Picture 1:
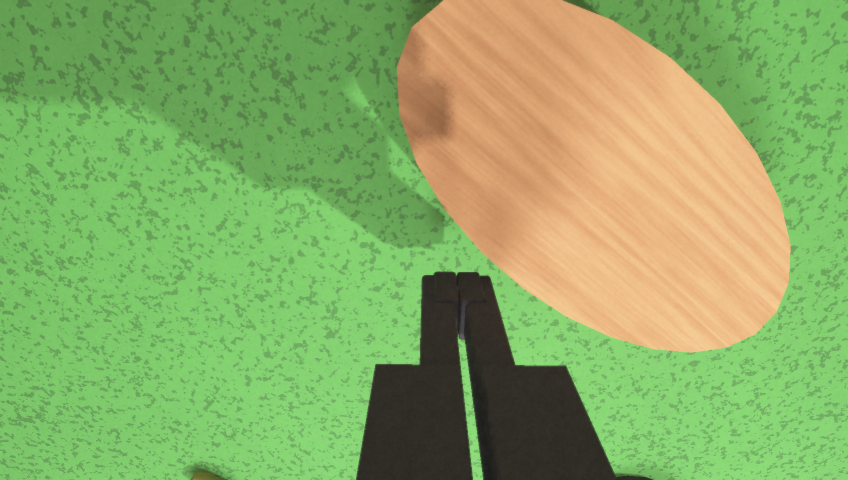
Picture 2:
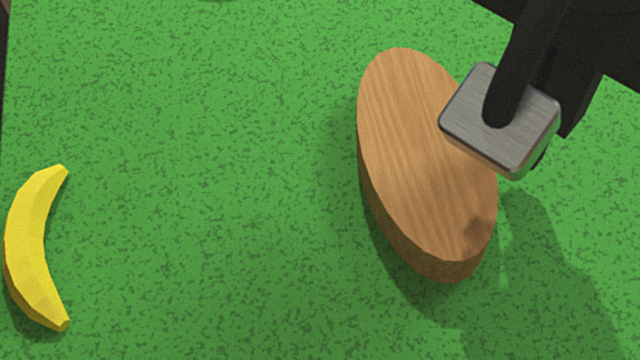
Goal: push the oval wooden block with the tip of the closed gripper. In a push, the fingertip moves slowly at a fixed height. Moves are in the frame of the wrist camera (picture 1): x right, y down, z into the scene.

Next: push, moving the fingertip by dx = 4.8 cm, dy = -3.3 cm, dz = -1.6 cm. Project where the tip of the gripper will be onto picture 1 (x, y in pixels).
[600, 199]

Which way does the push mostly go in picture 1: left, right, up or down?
right

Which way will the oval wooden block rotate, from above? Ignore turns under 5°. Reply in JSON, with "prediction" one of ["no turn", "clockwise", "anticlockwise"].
{"prediction": "no turn"}
